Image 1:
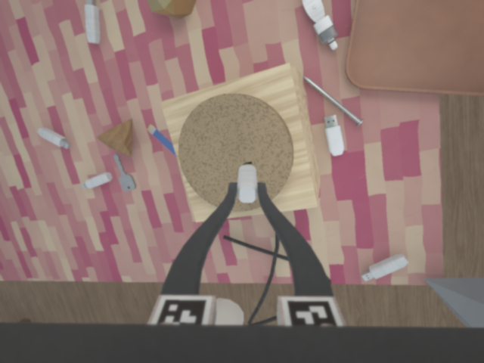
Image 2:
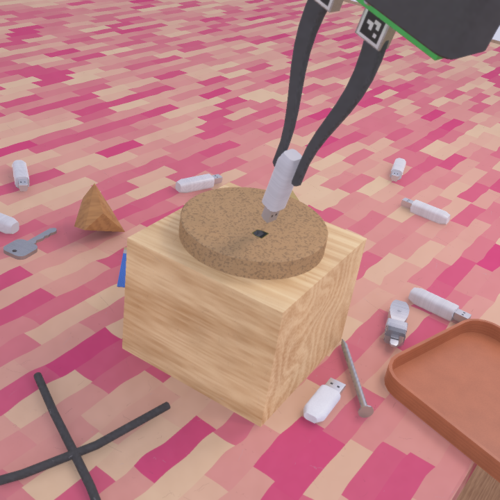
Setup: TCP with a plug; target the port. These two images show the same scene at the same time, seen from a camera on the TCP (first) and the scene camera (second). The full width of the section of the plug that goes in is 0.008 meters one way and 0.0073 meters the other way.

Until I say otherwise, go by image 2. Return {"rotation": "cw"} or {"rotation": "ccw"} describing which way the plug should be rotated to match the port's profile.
{"rotation": "ccw"}
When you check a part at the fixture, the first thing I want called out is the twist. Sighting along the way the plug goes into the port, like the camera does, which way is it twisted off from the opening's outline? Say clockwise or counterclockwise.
clockwise
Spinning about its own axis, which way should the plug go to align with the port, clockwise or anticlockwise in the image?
It should go anticlockwise.
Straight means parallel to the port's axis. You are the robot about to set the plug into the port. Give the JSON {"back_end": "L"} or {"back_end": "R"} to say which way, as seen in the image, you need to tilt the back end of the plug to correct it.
{"back_end": "L"}
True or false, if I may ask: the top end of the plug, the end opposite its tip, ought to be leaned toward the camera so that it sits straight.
False
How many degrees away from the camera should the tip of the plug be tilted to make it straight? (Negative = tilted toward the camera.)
-12.8°
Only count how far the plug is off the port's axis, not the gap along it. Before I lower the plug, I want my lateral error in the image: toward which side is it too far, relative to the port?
The right.
